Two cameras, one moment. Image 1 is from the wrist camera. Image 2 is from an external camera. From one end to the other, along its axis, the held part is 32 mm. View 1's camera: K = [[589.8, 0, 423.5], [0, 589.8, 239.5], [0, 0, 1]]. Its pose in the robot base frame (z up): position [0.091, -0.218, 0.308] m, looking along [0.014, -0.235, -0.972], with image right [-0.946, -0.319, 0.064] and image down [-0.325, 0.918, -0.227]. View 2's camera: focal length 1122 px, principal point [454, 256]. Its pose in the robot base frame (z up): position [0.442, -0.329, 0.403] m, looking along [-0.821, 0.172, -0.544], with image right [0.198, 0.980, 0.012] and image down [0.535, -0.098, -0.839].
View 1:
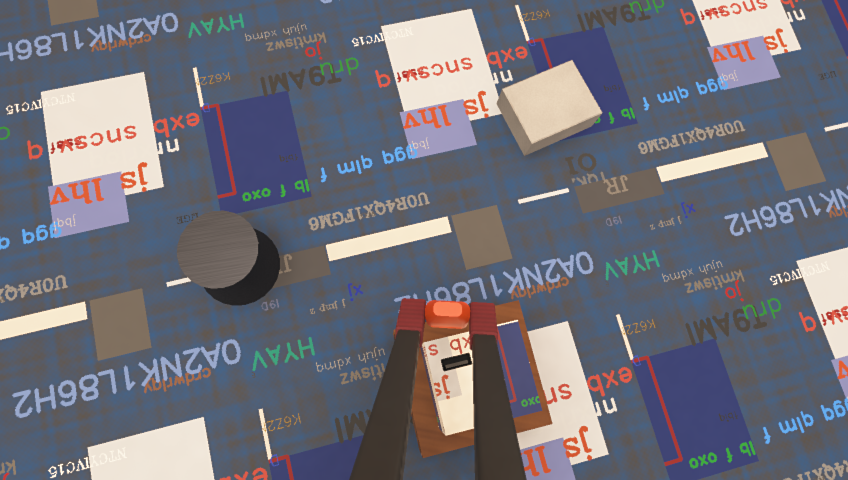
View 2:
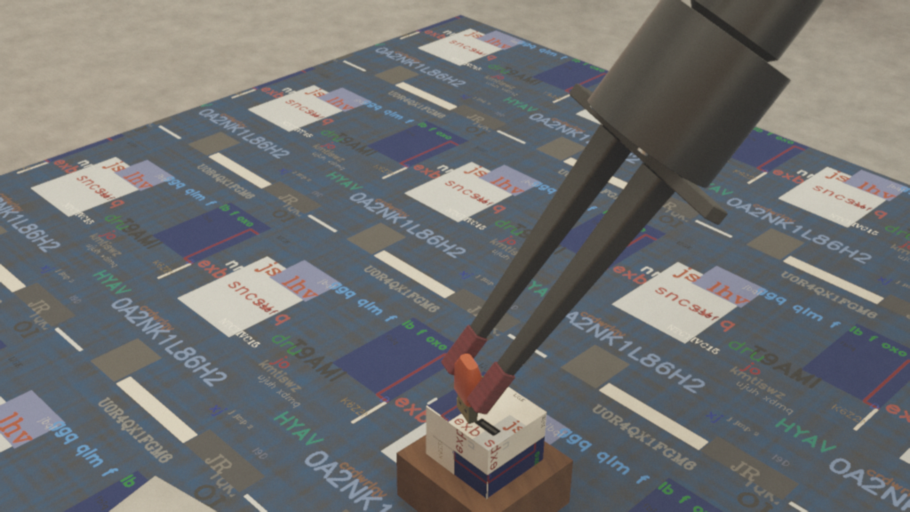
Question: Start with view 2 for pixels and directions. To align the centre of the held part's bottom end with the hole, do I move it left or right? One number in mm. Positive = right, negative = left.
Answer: 9.4
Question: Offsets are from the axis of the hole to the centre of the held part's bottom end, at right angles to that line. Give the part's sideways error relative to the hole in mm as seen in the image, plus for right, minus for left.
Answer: -9.4 mm
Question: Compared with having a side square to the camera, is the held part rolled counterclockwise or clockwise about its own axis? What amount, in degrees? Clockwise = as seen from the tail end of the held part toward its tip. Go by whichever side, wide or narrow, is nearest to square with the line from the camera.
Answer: 28 deg counterclockwise
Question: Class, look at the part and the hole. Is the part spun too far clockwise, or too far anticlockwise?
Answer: clockwise
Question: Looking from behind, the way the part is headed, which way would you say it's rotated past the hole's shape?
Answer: Clockwise.
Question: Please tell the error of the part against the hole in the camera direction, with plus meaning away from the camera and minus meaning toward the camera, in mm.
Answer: -12.7 mm
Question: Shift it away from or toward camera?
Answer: Away
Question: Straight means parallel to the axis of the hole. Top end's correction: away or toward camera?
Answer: away
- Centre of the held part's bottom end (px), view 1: [447, 322]
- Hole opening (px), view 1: [456, 361]
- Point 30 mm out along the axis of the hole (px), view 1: [466, 359]
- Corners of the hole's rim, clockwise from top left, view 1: [440, 359], [469, 352], [472, 364], [443, 371]
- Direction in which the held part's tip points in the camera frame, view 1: [0.03, 0.28, 0.96]
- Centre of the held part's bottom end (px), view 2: [467, 414]
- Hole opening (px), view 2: [487, 427]
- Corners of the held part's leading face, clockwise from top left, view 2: [456, 406], [465, 403], [477, 421], [468, 424]
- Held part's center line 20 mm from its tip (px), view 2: [468, 382]
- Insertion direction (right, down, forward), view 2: [-0.01, 0.84, 0.54]
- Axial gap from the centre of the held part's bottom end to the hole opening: 18.3 mm
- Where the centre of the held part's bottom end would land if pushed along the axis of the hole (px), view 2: [466, 445]
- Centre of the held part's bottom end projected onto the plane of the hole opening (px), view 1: [442, 326]
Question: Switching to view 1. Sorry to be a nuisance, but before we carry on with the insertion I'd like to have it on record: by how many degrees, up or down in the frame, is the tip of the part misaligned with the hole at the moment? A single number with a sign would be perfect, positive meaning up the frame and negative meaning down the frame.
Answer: -3°
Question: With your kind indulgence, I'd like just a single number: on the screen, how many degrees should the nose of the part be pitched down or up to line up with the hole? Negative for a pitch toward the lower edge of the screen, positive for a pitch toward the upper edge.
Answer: +3°
